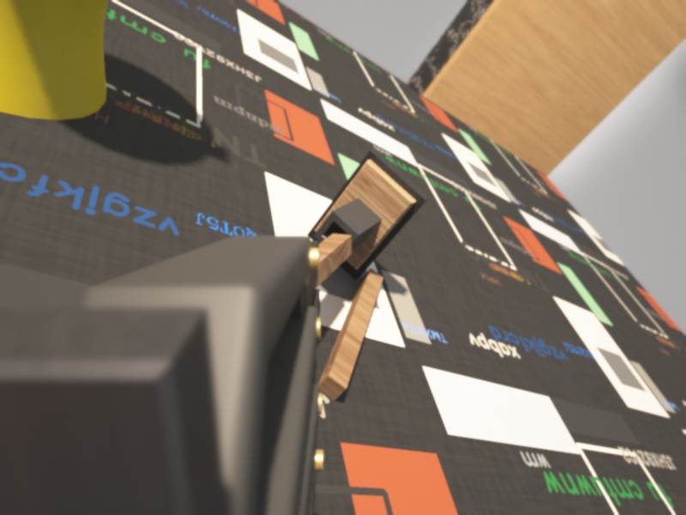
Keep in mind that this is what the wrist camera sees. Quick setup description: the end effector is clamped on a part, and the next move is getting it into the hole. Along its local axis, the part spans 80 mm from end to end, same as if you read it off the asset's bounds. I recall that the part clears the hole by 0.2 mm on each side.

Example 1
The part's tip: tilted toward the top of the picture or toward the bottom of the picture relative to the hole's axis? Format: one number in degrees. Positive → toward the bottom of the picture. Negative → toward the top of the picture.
1

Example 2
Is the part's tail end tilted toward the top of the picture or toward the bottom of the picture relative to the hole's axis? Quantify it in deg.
Up, 1 deg

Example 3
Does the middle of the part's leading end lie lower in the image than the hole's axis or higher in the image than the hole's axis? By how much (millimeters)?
Lower, 3 mm

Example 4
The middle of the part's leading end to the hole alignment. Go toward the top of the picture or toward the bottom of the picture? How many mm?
Up, 3 mm

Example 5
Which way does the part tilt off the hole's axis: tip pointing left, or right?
Left

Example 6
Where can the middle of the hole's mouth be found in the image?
[335, 235]

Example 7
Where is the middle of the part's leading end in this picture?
[342, 243]

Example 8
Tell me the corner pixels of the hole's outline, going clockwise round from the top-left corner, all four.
[333, 221], [348, 235], [337, 249], [322, 235]

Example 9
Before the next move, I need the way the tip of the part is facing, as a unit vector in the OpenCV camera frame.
[0.29, -0.29, 0.91]

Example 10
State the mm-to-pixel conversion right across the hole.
2.3

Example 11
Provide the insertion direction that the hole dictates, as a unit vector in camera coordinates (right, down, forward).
[0.39, -0.30, 0.87]

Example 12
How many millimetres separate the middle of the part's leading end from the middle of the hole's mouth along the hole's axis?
2 mm

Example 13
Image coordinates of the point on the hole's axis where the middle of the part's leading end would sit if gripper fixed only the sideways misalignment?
[333, 236]
